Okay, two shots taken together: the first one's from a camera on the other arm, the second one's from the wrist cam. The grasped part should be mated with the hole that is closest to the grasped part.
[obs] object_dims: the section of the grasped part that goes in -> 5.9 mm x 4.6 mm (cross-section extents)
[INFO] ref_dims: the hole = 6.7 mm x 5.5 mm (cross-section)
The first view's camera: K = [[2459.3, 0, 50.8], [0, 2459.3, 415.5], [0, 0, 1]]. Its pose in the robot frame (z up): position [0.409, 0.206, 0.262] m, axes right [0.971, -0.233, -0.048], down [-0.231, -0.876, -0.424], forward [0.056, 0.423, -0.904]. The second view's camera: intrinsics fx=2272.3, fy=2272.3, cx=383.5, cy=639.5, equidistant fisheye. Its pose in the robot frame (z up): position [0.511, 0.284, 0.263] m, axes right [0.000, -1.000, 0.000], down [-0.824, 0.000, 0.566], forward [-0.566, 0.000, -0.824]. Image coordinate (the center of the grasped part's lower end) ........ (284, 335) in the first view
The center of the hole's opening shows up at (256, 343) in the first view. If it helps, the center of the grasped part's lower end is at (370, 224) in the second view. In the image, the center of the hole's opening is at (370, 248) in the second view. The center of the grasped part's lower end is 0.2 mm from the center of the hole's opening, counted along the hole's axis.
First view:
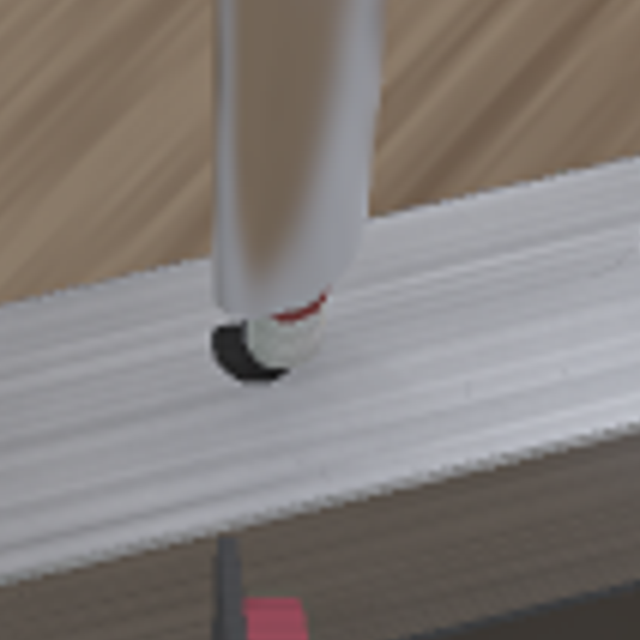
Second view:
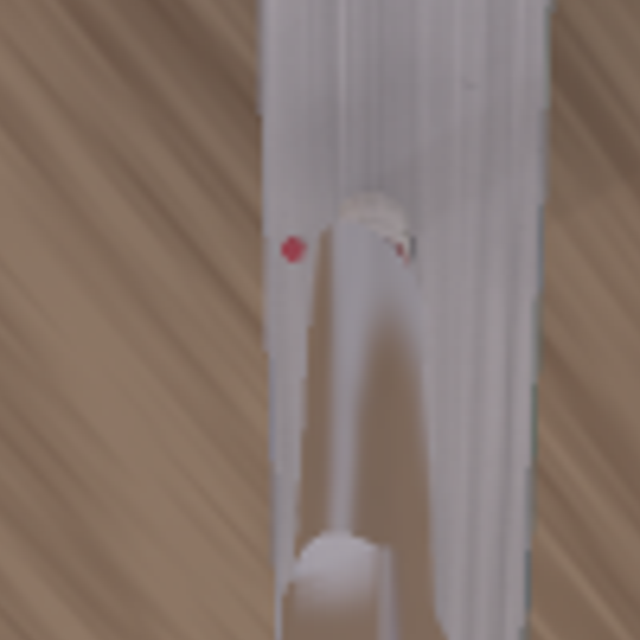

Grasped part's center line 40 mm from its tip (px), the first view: (301, 36)
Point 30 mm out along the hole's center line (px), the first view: (268, 132)
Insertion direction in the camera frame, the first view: [0.05, 0.42, 0.90]
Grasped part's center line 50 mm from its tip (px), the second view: (366, 572)
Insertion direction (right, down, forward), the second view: [0.00, -0.57, 0.82]
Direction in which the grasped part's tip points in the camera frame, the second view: [0.00, -0.58, 0.82]
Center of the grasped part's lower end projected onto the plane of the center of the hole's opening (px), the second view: (370, 223)
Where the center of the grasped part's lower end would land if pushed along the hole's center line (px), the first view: (283, 336)
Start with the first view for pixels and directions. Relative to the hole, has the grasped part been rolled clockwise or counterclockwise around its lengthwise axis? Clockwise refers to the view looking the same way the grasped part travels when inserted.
Counterclockwise
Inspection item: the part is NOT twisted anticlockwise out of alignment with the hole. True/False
False
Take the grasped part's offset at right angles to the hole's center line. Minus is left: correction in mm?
-2.0 mm
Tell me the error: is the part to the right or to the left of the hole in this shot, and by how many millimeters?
To the right, 2.0 millimeters
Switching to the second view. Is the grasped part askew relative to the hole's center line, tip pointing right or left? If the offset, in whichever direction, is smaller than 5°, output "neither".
neither
